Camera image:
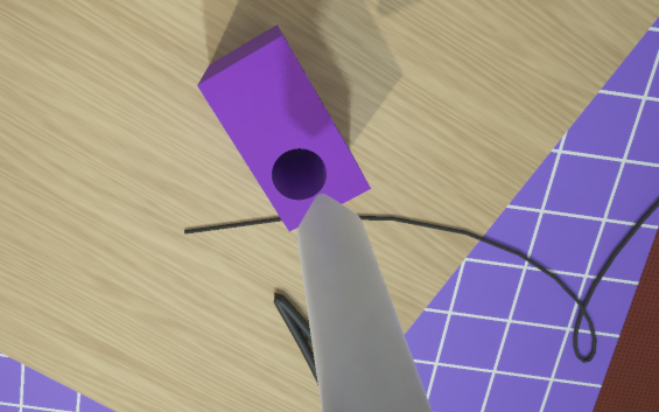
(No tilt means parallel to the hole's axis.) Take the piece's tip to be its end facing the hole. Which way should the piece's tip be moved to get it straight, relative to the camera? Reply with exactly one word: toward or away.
away
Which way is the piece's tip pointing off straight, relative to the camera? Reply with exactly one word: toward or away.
toward
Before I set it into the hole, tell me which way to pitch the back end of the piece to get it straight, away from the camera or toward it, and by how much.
Toward the camera by 7°
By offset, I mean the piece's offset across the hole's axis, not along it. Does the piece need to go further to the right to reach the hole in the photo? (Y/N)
N
